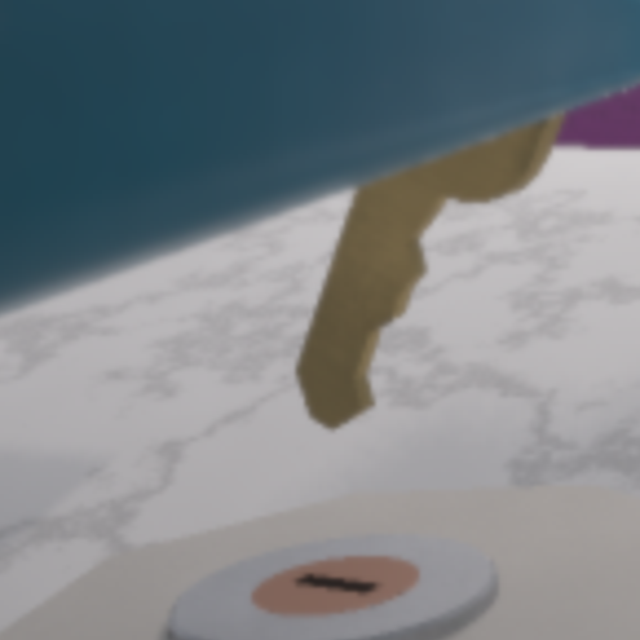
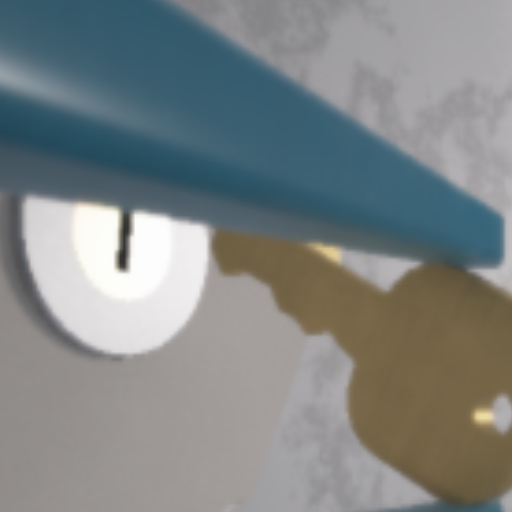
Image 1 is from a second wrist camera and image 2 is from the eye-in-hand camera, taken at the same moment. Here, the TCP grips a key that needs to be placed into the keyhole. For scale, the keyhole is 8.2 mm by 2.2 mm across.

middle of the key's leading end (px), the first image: (327, 420)
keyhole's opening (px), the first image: (336, 584)
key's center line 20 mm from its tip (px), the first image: (401, 207)
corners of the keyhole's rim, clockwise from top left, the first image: (291, 583), (308, 574), (383, 585), (366, 594)
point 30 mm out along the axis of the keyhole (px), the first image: (315, 227)
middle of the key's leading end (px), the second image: (220, 236)
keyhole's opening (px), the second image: (124, 236)
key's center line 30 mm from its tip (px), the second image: (430, 368)
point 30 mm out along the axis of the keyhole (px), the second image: (353, 225)
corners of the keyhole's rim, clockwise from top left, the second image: (120, 197), (135, 202), (128, 274), (113, 270)
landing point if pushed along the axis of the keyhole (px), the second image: (119, 241)
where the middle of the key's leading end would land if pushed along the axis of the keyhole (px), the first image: (337, 588)
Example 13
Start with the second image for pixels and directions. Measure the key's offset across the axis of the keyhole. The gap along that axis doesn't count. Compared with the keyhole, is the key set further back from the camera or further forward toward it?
Further forward
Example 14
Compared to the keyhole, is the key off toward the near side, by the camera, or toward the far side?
Toward the near side, 0.8 mm.
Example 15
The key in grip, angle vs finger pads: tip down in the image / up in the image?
up
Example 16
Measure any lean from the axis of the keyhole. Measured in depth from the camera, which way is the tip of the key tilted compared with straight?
Away from the camera
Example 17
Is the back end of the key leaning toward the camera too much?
Yes
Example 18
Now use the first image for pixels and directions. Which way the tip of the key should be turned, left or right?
It should be turned to the right.
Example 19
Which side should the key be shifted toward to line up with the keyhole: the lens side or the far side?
the far side
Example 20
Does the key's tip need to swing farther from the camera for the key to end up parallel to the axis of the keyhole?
no
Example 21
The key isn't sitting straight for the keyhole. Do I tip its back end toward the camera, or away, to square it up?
Away
